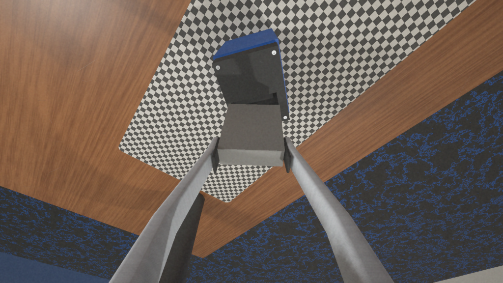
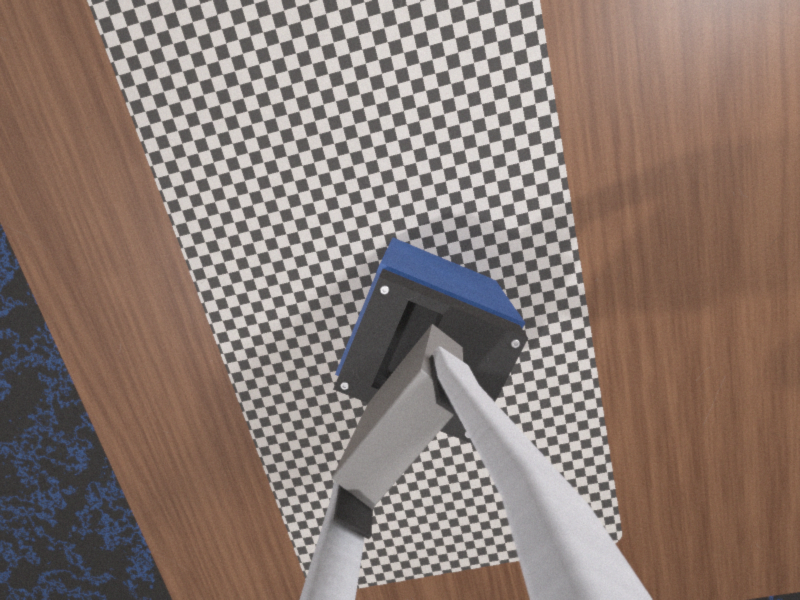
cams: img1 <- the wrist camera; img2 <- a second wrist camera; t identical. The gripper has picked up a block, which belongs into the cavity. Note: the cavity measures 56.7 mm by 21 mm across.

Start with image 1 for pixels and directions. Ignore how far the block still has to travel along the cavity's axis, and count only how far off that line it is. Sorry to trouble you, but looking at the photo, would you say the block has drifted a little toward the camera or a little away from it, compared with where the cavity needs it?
toward

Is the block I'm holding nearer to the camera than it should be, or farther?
It's nearer than it should be.

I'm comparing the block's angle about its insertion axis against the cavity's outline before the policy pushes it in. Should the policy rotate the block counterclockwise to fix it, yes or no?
Yes.

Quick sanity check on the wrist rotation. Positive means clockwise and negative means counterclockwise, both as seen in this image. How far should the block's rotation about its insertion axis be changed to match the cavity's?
-14°

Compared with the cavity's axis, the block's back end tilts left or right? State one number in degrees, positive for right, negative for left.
-1

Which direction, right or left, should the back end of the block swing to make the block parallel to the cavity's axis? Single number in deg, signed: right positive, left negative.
1

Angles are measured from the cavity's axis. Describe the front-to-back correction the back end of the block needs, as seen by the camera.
Leaning toward the camera

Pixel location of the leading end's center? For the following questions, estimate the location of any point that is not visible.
(254, 111)

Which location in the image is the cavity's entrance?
(255, 105)

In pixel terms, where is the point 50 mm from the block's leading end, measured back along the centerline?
(251, 142)

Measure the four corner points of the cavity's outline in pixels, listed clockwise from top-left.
(230, 102), (276, 92), (279, 108), (235, 117)

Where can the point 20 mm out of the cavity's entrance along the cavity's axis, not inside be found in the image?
(255, 113)

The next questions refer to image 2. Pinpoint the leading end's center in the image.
(414, 376)

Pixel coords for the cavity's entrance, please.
(406, 351)

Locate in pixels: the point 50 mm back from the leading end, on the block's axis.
(402, 418)

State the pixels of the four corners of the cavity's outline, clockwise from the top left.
(408, 300), (443, 314), (404, 399), (371, 386)

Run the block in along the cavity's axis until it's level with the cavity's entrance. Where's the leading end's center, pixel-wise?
(415, 355)

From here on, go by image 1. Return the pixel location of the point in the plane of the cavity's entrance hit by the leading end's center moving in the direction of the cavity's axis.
(254, 101)
